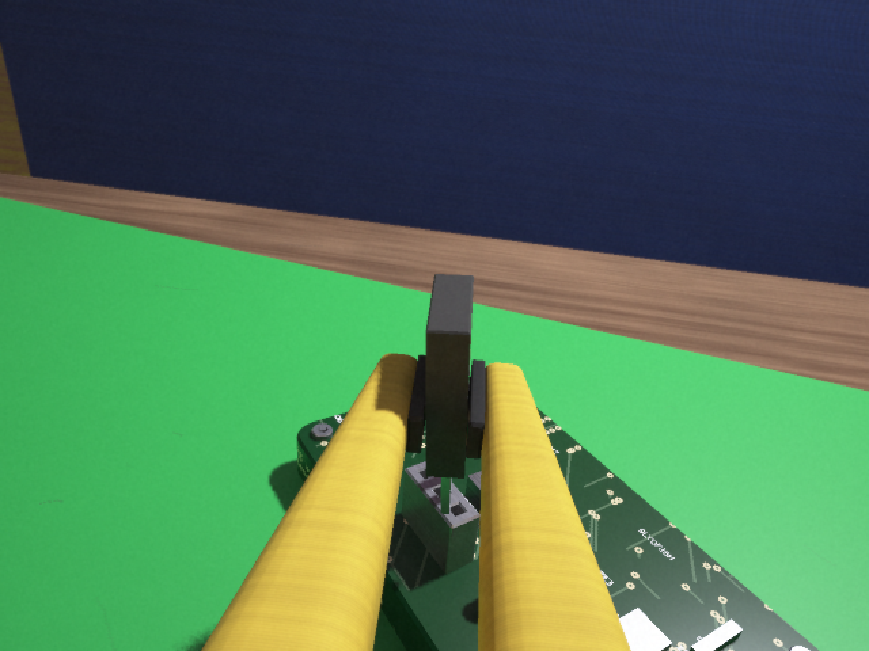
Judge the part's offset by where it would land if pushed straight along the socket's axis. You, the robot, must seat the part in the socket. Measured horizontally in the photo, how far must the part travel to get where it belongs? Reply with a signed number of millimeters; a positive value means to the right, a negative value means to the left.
-0.9 mm
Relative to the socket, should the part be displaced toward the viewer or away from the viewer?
Away from the viewer
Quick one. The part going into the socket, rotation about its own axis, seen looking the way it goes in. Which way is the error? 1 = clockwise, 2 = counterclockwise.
1
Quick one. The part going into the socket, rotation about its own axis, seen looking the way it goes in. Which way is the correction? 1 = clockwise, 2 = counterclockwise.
2
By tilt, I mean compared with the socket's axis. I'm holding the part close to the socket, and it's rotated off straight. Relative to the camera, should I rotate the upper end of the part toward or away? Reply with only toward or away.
away
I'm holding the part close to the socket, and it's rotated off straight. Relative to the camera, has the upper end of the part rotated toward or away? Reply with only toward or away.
toward
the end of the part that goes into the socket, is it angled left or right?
right
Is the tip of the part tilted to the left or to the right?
The tip is tilted to the right.
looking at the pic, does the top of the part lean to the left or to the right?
left
